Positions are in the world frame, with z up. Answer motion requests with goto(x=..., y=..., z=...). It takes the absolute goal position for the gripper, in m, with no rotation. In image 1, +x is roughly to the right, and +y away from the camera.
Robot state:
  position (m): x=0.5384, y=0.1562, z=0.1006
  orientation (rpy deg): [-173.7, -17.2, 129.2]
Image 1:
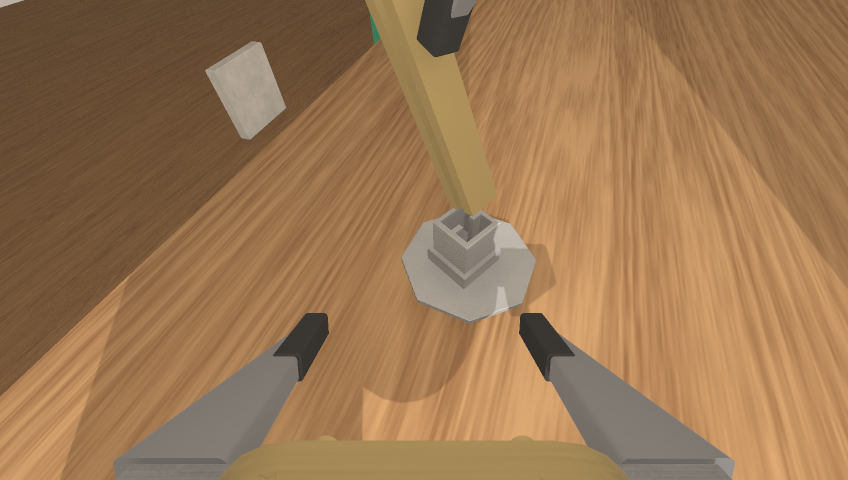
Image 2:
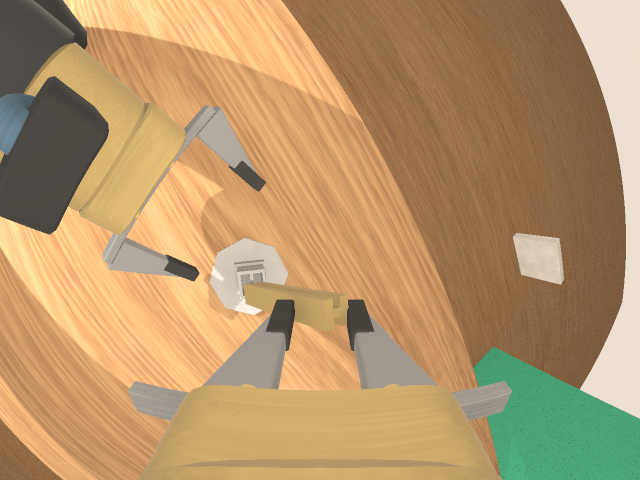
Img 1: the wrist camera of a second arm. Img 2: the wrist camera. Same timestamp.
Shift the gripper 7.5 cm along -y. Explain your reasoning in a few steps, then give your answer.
Now at x=0.5384, y=0.1562, z=0.1006
Move by x=0.0000, y=-0.0750, z=0.0000
x: 0.5384 + 0.0000 = 0.5384
y: 0.1562 - 0.0750 = 0.0812
z: 0.1006 + 0.0000 = 0.1006
Answer: goto(x=0.5384, y=0.0812, z=0.1006)
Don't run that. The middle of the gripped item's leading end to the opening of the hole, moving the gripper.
goto(x=0.5360, y=0.1542, z=0.0907)
